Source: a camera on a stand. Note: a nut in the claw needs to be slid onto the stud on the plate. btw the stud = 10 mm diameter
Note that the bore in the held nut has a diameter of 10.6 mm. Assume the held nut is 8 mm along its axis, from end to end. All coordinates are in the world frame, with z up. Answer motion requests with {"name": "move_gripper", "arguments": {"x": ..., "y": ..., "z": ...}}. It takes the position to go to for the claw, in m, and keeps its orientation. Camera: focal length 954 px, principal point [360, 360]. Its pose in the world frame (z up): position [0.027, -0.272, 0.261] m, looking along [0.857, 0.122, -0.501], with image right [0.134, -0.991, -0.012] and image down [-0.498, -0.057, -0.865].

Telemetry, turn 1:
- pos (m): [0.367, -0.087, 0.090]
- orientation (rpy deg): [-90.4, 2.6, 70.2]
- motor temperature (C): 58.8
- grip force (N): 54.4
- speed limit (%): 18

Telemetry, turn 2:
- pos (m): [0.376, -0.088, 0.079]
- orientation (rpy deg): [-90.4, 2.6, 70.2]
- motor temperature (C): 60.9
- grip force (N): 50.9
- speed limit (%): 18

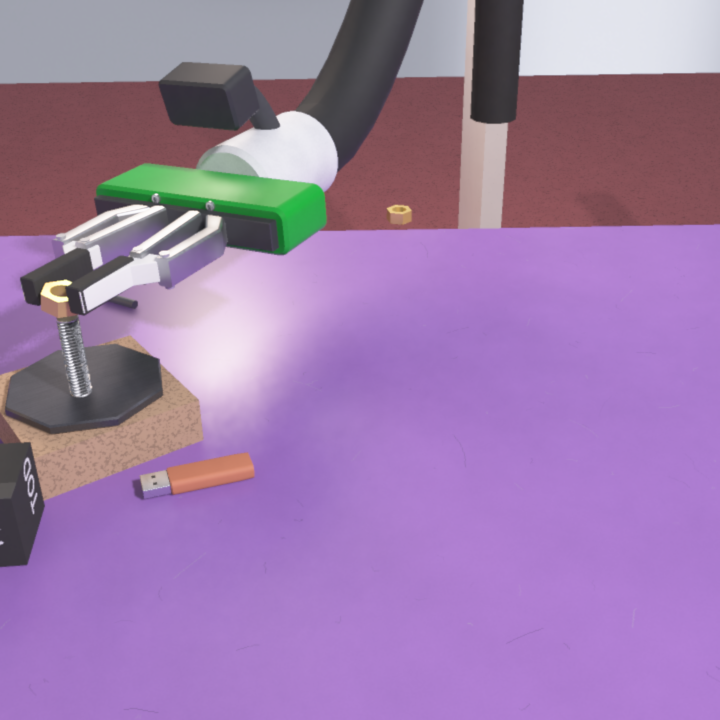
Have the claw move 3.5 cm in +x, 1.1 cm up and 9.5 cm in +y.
{"name": "move_gripper", "arguments": {"x": 0.411, "y": 0.007, "z": 0.090}}
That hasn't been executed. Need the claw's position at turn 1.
[0.367, -0.087, 0.090]
